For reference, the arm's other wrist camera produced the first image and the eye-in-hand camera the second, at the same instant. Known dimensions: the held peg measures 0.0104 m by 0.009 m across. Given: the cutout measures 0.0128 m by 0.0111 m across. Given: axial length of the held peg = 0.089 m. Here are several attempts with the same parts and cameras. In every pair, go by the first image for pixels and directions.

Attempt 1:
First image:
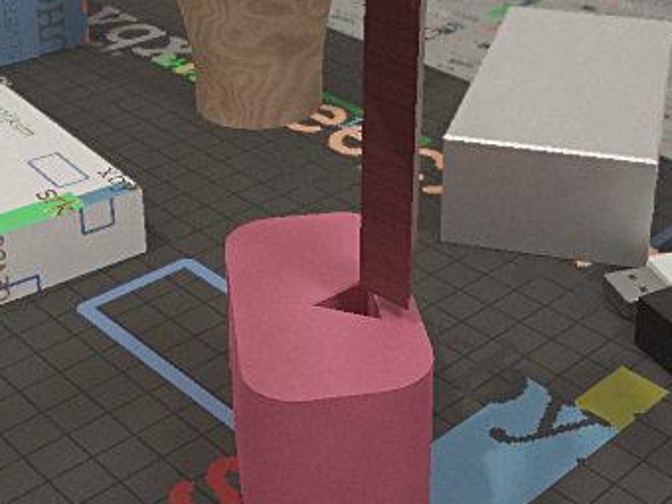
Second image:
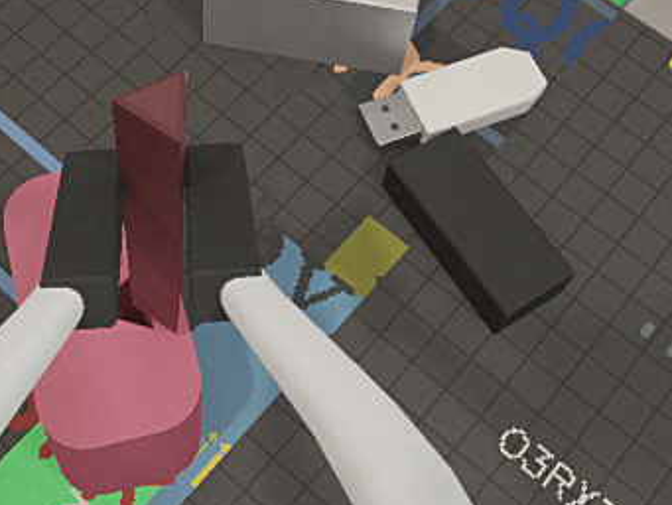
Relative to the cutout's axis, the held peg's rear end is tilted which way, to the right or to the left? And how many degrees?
right, 1°
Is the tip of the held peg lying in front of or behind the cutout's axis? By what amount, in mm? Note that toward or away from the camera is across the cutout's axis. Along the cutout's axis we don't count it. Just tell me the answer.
in front, 2.9 mm

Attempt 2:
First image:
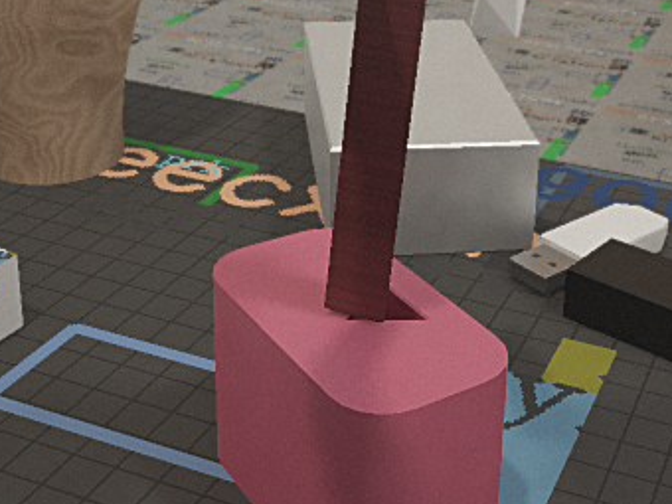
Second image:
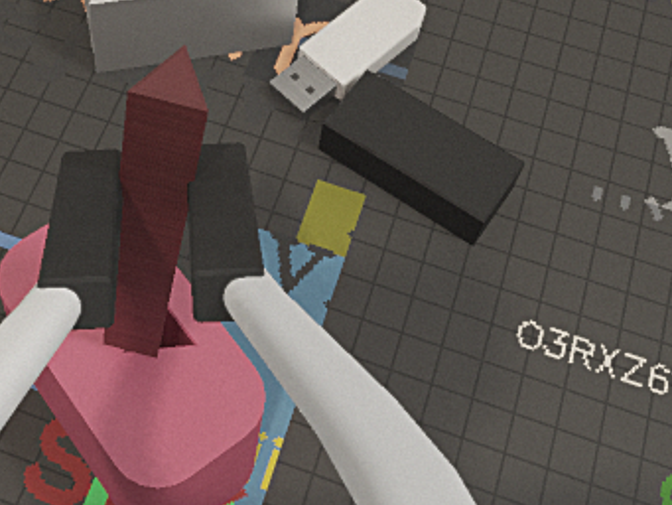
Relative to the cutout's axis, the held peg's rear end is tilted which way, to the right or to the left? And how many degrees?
right, 5°
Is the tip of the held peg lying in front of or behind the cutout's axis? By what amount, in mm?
in front, 1.7 mm
